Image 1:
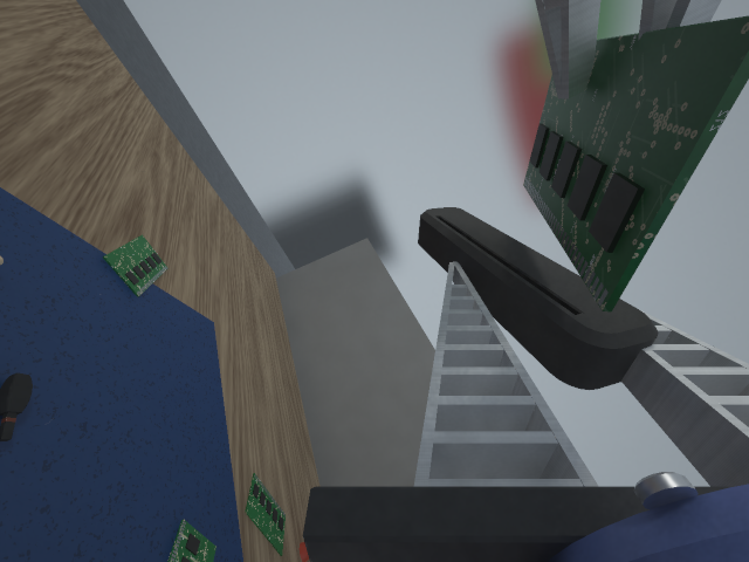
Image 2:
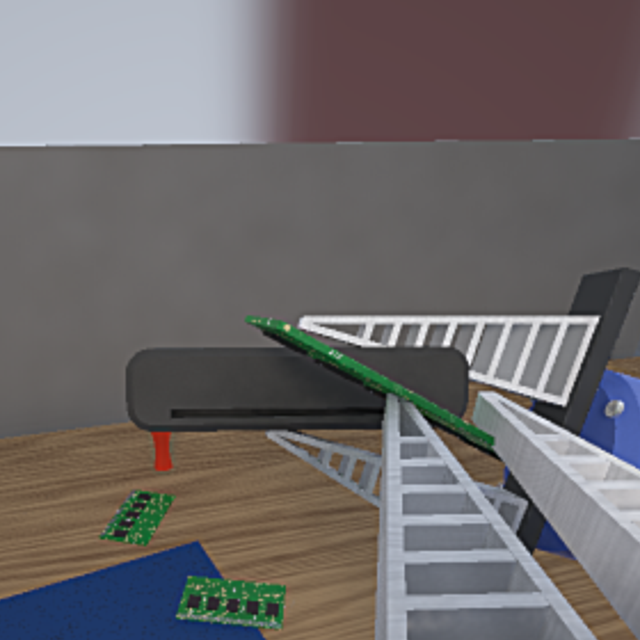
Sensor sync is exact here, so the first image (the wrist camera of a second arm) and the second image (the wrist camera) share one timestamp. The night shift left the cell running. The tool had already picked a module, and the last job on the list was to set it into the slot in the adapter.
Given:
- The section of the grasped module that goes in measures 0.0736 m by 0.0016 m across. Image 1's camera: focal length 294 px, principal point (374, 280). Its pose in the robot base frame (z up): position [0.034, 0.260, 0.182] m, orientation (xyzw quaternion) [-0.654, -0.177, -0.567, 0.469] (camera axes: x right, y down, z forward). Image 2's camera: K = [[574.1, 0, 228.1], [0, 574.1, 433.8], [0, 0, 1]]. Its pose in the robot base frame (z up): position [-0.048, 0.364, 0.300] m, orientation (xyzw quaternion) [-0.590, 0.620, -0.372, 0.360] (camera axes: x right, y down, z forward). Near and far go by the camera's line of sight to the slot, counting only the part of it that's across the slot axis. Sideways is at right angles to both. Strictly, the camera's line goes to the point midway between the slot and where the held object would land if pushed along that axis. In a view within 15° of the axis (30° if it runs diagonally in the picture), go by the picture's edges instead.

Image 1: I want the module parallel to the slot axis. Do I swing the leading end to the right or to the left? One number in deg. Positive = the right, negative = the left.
0.0
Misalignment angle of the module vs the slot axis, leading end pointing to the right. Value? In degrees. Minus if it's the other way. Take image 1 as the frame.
0.0
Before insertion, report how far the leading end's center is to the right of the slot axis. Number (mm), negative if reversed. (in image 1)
16.4
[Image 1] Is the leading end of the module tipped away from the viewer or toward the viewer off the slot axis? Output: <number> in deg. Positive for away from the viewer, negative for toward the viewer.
5.4
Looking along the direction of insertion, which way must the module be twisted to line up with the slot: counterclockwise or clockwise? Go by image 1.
counterclockwise
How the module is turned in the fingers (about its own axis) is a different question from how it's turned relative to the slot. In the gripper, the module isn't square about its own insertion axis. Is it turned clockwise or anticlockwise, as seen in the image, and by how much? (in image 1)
clockwise, 28.0°
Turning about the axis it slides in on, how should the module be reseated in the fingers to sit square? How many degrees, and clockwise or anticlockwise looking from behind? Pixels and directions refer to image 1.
28.0 degrees anticlockwise
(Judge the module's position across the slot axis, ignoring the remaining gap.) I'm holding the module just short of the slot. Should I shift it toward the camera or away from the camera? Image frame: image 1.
I should shift it away from the camera.
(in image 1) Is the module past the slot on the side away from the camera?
No
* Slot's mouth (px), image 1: (487, 249)
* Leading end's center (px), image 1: (552, 227)
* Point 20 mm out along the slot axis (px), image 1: (500, 191)
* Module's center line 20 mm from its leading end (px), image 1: (577, 154)
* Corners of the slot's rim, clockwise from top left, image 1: (436, 216), (441, 216), (577, 309), (571, 310)
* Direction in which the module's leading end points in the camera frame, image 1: [0.04, 0.81, 0.59]
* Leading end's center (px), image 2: (370, 385)
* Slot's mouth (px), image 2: (304, 412)
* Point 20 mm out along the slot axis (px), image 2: (318, 422)
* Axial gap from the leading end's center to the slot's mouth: 12.8 mm
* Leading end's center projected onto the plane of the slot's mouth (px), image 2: (357, 382)
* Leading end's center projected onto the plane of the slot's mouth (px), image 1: (538, 266)
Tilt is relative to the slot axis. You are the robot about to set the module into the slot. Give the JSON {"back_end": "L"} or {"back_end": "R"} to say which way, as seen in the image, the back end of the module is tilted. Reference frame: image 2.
{"back_end": "R"}
